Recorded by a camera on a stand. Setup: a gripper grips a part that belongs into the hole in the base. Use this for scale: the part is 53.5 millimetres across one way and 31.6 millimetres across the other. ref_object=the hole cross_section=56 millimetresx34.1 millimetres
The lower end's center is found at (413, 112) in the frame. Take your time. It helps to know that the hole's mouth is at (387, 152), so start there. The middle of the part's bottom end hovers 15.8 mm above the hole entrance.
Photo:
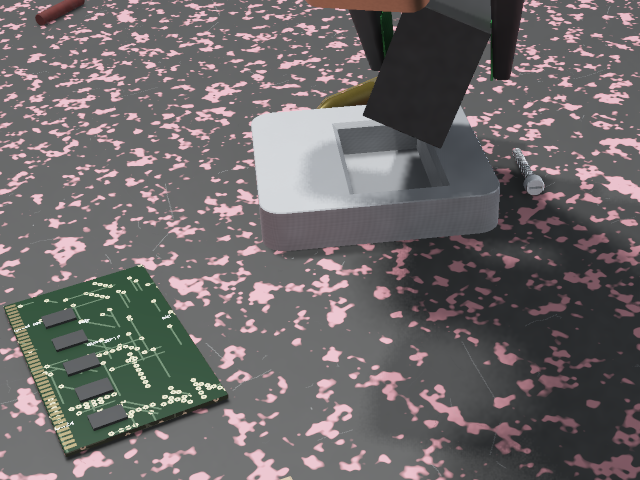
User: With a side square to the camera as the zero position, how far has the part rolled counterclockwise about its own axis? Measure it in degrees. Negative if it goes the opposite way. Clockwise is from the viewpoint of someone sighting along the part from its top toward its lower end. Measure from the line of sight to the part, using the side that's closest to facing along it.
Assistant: -3
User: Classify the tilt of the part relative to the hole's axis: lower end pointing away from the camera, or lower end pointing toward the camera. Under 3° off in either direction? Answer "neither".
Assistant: toward
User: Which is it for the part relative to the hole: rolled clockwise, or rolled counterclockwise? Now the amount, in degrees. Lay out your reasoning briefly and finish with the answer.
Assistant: Across its lower end, its midline runs from (377, 97) to (449, 127)
Matched to the hole, that would run from (376, 102) to (448, 122)
So it's rolled about 21° clockwise
Answer: clockwise, 21°
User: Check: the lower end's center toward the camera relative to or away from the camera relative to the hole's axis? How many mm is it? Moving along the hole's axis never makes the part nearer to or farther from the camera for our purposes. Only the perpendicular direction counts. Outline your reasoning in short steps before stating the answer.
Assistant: Lower end at (413, 112), hole at (387, 152)
Gap along the axis ≈ 15.8 mm
Pushed straight in, it lands at (412, 148)
Its miss has a component of 4.5 px away from the camera
Scale that way ≈ 1.18 px/mm
Offset = 4.5 / 1.18 = 3.8 mm
Answer: away, 3.8 mm
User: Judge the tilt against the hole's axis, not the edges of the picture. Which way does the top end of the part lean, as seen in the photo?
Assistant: Right
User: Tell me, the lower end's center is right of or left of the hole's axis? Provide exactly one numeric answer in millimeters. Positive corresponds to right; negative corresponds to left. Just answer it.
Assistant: +10.1
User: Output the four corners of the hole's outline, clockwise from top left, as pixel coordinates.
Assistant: (337, 125), (417, 118), (443, 183), (354, 191)
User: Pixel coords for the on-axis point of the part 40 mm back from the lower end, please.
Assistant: (452, 17)
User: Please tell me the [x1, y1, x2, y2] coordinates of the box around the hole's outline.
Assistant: [337, 118, 443, 191]
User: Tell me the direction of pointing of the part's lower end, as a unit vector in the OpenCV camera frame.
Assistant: [-0.32, 0.83, 0.46]
